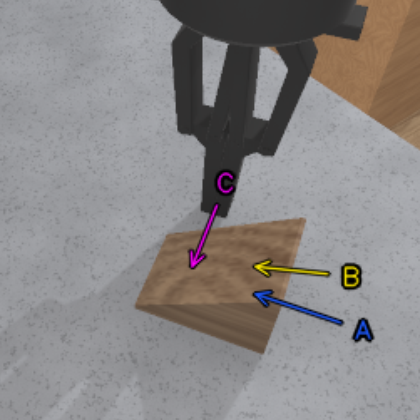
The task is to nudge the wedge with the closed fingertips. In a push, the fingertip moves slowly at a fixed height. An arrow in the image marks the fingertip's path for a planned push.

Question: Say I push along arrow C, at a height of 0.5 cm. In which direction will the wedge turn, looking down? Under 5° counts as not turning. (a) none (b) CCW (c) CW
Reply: b
